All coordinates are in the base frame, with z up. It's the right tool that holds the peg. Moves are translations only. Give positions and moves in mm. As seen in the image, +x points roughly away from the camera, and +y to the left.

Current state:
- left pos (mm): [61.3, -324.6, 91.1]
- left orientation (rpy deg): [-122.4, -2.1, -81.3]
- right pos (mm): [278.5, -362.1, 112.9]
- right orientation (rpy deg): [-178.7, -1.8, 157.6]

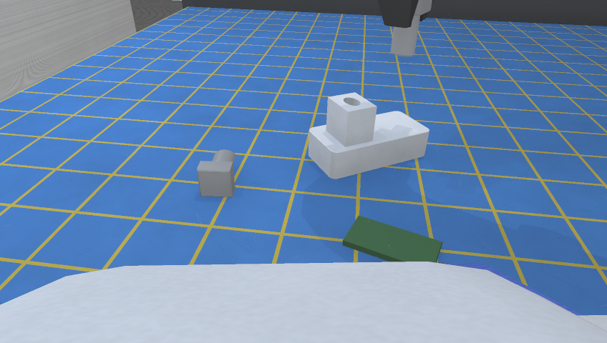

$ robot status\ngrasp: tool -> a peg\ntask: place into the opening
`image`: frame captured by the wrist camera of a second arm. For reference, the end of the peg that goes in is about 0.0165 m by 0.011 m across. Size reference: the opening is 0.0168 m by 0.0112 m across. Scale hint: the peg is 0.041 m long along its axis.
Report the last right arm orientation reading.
[-178.7, -1.8, 157.6]
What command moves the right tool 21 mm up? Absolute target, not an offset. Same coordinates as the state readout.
[278.5, -362.1, 133.9]
